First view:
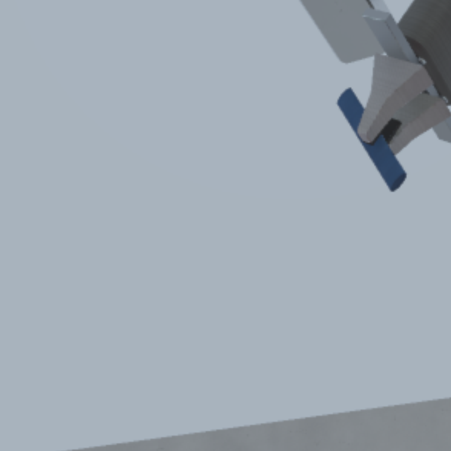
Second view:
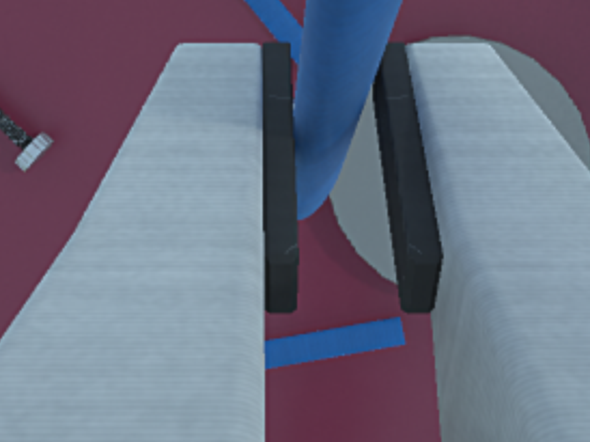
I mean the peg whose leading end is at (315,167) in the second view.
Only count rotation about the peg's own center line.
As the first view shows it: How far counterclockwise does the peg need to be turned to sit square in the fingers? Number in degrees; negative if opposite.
-26
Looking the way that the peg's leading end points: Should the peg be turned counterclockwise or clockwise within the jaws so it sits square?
Counterclockwise
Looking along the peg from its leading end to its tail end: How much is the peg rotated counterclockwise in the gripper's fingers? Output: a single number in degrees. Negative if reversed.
26
